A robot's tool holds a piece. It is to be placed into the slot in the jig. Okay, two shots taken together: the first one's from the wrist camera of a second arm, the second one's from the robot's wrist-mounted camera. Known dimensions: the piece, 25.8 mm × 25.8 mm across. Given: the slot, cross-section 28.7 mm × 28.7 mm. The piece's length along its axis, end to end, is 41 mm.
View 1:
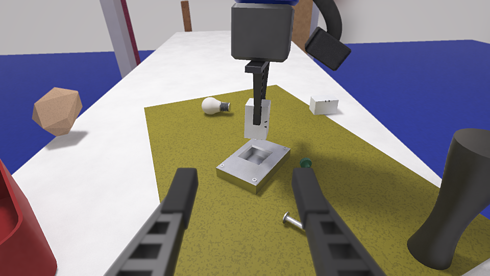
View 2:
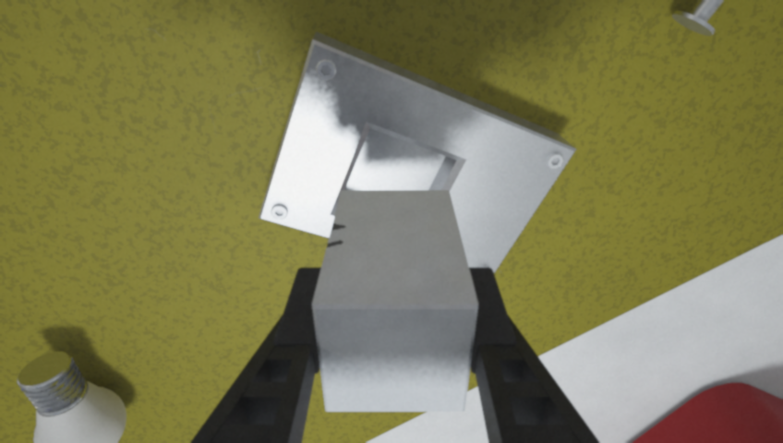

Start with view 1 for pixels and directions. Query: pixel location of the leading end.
[256, 134]

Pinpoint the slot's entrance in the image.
[255, 154]

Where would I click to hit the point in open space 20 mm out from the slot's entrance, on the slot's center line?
[255, 141]

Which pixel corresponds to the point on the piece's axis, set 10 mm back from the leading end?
[257, 127]

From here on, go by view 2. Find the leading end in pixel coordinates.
[395, 234]

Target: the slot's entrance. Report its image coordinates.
[396, 187]

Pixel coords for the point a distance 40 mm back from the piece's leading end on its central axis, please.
[395, 357]

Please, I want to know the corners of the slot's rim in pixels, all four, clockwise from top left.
[370, 130], [458, 162], [419, 236], [337, 211]

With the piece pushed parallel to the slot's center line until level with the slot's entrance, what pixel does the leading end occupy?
[387, 185]

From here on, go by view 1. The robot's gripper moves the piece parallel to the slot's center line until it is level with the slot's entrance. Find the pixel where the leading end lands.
[256, 153]

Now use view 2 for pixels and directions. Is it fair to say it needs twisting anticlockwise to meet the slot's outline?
No

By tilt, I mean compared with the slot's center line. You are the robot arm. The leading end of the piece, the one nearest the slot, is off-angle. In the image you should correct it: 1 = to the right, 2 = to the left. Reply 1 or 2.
2

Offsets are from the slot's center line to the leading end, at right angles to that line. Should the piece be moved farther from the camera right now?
Yes

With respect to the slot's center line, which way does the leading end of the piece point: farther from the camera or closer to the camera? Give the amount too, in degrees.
Farther, 3°

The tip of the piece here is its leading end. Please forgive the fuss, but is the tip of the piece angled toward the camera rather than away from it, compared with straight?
No

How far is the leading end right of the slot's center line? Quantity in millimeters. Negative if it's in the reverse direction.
-2.8

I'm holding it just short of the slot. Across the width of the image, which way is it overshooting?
To the left.

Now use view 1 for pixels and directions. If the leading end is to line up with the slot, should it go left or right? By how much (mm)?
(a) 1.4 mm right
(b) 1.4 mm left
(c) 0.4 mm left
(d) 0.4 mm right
b
